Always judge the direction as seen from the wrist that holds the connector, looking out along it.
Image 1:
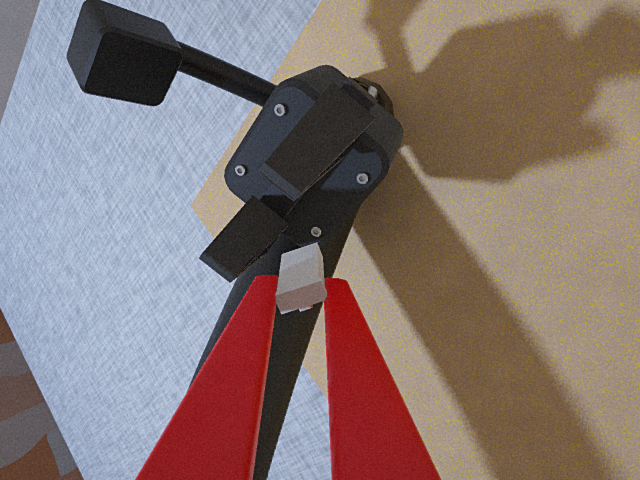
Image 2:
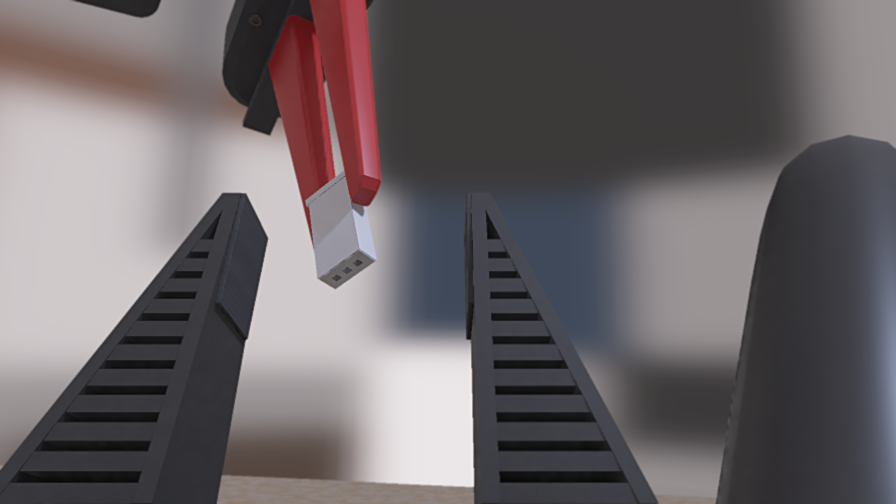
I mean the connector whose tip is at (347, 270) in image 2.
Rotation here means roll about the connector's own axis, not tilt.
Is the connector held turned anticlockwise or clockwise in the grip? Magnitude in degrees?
23 degrees anticlockwise
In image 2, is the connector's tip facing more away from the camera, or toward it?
toward
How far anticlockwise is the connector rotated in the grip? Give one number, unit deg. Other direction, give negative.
23
